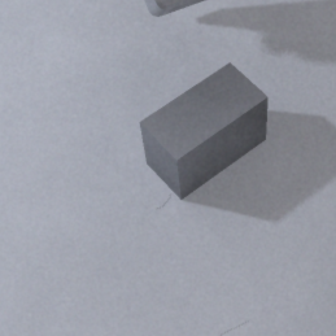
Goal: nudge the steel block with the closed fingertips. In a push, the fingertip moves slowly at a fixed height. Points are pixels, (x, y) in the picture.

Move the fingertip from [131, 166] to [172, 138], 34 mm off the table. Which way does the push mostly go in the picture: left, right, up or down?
right

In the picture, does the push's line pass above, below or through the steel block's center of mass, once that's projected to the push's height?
Through it

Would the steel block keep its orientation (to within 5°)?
Yes.
